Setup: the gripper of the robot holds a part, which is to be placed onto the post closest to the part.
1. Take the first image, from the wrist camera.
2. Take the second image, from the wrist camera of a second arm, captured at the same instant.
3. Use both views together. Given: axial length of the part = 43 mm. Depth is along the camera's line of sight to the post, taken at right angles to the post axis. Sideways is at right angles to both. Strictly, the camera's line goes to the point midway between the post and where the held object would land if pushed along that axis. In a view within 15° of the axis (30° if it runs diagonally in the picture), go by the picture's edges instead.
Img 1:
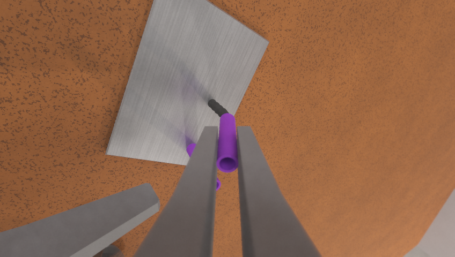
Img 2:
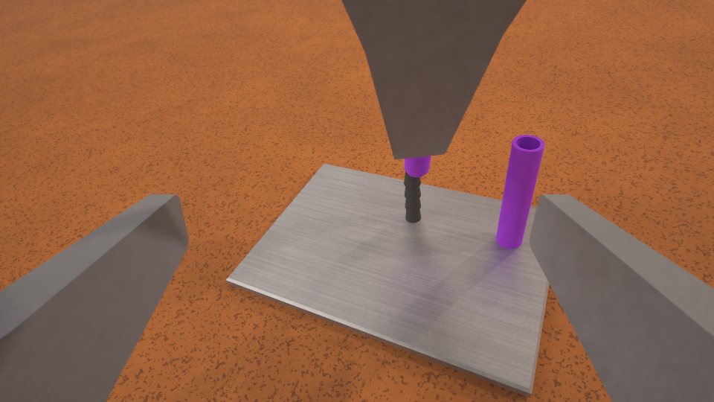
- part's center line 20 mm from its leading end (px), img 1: (227, 136)
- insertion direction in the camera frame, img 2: [0.10, 0.75, 0.66]
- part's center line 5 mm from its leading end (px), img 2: (417, 159)
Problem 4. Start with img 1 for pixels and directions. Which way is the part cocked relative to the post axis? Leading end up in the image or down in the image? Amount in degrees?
up, 18°
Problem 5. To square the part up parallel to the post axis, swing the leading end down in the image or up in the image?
down
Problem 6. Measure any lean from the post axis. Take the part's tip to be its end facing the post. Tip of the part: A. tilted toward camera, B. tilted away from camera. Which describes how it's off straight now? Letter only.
B
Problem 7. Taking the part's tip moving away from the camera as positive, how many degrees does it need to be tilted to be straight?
-18°
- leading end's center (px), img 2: (416, 166)
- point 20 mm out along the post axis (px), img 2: (411, 123)
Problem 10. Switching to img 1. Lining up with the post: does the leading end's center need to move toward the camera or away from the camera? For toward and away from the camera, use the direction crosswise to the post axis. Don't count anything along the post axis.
toward
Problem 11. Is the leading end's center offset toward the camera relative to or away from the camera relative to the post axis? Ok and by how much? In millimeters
away, 1.2 mm
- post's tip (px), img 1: (226, 116)
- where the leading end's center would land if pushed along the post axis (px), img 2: (416, 170)
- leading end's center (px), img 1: (227, 120)
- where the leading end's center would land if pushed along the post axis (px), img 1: (226, 118)
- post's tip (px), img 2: (412, 171)
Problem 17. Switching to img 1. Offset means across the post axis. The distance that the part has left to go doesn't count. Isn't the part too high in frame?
No
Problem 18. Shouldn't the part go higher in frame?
Yes
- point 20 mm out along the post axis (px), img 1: (242, 130)
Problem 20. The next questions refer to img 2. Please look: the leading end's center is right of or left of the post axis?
right
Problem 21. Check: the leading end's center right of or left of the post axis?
right
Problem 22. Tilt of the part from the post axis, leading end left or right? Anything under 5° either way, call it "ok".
ok
